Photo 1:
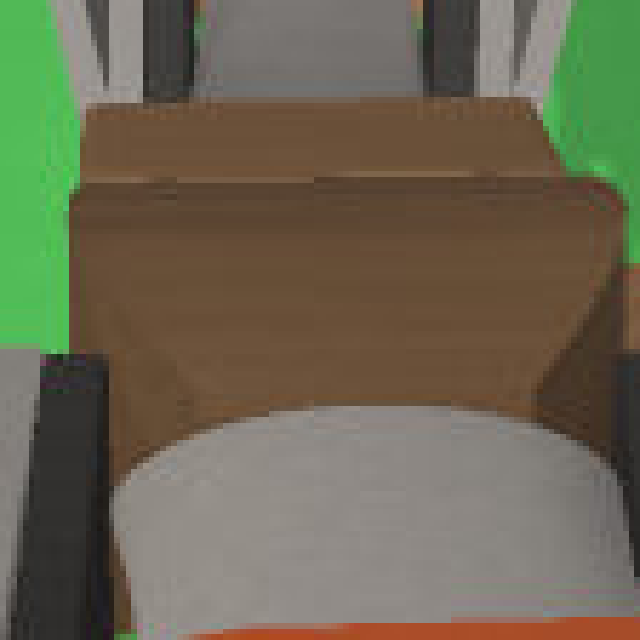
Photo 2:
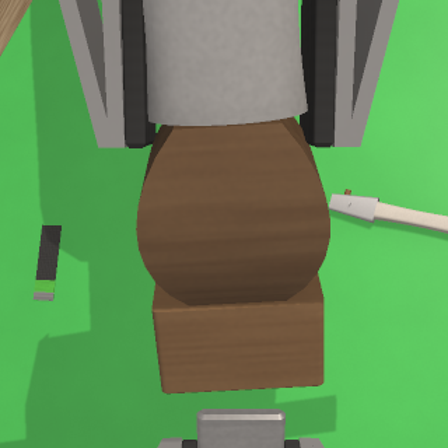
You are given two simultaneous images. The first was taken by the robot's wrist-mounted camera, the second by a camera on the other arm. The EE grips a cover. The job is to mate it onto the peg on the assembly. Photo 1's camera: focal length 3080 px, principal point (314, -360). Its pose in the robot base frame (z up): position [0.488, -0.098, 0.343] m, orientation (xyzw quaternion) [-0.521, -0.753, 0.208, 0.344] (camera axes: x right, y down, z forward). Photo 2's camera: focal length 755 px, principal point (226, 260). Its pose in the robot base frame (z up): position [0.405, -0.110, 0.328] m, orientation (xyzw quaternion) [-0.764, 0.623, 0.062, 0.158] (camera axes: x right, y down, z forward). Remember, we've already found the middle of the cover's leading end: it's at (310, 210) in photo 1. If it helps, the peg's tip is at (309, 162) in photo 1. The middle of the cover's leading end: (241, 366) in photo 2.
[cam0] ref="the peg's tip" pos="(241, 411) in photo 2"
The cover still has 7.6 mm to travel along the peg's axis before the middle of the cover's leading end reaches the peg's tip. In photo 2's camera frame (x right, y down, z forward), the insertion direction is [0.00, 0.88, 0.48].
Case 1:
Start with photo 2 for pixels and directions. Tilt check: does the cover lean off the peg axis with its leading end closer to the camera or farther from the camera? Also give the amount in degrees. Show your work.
If it were straight, the cover would be seen about 53° from end-on
It's seen about 53° from end-on
Its rear end leans 53 - 53 = 0°
So: 0 degrees

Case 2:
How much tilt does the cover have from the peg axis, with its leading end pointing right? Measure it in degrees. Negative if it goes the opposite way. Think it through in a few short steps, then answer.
Leading end at (241, 366)
30 mm back along its center line: (229, 150)
If it were straight, that would be at (244, 149)
The difference has a component of 15.1 px left
At about 8.92 px/mm, that's 15.1 / 8.92 = 1.7 mm
Its rear end leans asin(1.7 / 30) = 3° that way, so its leading end points right
So: 3

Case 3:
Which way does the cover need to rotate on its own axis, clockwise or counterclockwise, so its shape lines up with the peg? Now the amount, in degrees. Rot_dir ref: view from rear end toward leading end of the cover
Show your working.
Across its leading end, its midline runs from (164, 370) to (319, 362)
Matched to the peg, that would run from (164, 369) to (319, 362)
So it's rolled about 1° counterclockwise
So: 1 degree clockwise
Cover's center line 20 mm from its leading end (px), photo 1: (340, 363)
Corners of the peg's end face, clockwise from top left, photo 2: (201, 408), (280, 408), (281, 414), (201, 414)
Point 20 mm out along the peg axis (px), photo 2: (242, 284)
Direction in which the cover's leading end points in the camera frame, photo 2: [0.06, 0.87, 0.48]
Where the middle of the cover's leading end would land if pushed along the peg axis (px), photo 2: (241, 411)
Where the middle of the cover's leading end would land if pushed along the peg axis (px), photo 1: (309, 163)

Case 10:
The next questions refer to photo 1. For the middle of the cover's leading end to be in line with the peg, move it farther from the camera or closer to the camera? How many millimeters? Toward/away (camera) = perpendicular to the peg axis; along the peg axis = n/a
0.0 mm
